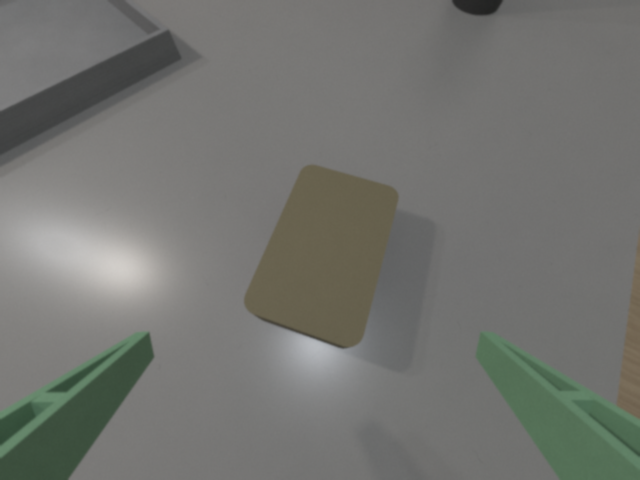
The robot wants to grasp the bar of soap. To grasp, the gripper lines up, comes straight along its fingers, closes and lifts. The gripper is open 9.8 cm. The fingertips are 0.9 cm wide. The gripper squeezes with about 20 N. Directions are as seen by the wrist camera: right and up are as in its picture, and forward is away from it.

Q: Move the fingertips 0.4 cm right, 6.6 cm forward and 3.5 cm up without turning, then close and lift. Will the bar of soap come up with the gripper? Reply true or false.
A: true
